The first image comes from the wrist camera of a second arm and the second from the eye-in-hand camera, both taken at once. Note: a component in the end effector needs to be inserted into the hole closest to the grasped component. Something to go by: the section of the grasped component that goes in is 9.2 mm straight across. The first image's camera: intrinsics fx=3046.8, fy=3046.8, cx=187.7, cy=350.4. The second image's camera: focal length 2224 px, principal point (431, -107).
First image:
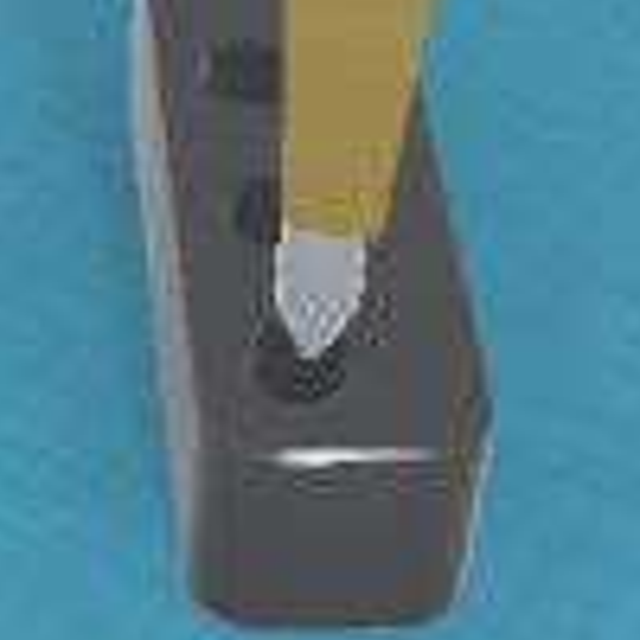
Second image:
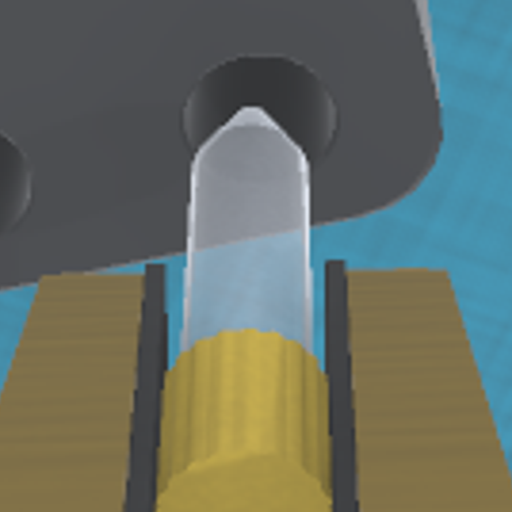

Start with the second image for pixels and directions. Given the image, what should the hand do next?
It's lined up and straight, so guide it straight in.
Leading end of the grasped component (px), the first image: (310, 351)
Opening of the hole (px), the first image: (299, 361)
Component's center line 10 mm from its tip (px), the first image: (318, 285)
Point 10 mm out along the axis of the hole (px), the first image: (307, 295)
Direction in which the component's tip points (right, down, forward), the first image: [-0.06, 0.73, 0.69]
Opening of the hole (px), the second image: (259, 122)
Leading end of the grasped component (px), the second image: (251, 118)
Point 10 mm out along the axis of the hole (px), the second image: (259, 189)
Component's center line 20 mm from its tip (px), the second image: (248, 261)
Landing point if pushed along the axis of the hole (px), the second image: (251, 111)
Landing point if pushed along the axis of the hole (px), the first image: (309, 358)
